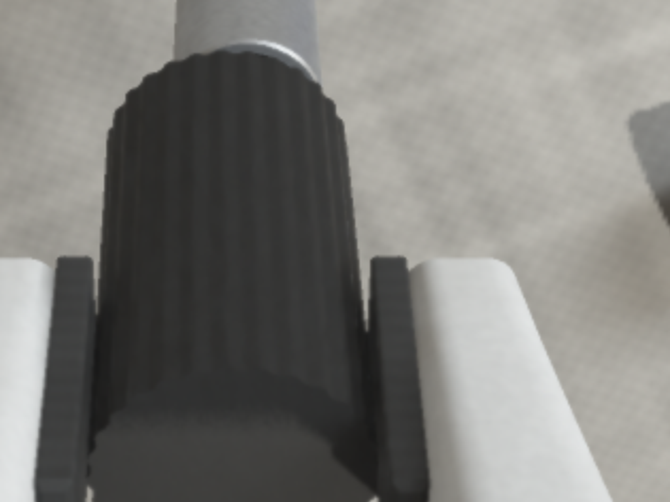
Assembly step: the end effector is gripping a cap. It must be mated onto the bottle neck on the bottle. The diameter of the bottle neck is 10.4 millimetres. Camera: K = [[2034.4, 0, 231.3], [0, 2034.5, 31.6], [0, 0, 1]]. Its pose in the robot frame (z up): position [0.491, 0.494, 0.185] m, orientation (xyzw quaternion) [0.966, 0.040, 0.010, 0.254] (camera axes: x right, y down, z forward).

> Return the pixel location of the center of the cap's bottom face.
(226, 149)
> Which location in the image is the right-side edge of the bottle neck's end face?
(323, 106)
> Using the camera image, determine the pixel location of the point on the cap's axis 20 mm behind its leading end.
(230, 349)
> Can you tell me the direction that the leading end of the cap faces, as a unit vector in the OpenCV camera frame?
[-0.01, -0.55, 0.83]
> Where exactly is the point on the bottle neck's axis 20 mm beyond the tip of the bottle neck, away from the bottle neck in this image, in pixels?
(249, 283)
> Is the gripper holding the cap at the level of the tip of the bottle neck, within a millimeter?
yes
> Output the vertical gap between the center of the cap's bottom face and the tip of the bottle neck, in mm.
0.7
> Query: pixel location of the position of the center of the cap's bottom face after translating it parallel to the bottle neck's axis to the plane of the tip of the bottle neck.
(226, 143)
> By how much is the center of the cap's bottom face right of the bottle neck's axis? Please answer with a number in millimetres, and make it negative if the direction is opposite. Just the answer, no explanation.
-1.4
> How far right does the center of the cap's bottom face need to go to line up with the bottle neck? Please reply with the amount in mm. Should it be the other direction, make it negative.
+1.4
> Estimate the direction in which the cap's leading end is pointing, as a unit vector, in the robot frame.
[-0.02, 0.07, -1.00]
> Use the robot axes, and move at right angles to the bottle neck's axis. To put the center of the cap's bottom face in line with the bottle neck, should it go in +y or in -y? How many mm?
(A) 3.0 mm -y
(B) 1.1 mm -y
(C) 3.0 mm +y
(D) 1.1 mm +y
C
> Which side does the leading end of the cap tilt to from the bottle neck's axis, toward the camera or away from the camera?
toward
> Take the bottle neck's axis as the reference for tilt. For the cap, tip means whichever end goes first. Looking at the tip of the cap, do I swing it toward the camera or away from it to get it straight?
Away
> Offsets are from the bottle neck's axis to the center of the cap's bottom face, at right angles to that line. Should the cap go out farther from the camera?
No
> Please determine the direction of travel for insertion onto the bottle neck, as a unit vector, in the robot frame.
[0.00, 0.00, -1.00]
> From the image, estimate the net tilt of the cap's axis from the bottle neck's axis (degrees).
4
